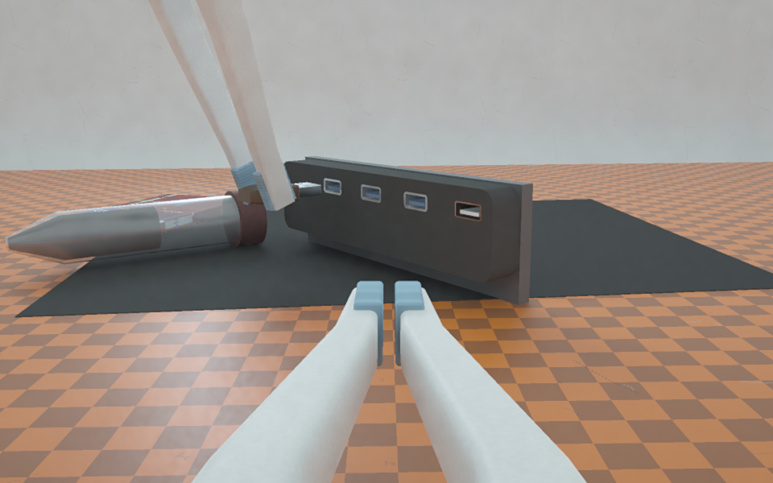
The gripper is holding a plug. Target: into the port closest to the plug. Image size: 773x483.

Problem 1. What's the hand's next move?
It's lined up and straight, so guide it straight in.

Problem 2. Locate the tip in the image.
[314, 188]

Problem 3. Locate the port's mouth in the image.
[332, 186]

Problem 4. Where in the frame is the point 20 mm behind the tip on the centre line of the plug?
[275, 192]

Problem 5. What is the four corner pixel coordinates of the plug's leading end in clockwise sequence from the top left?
[307, 182], [321, 184], [321, 194], [307, 192]

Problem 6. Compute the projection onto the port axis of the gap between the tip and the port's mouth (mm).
9.9

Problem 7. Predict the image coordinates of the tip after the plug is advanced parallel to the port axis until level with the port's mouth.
[332, 186]

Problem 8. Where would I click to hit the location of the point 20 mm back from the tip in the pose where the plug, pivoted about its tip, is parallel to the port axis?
[275, 192]
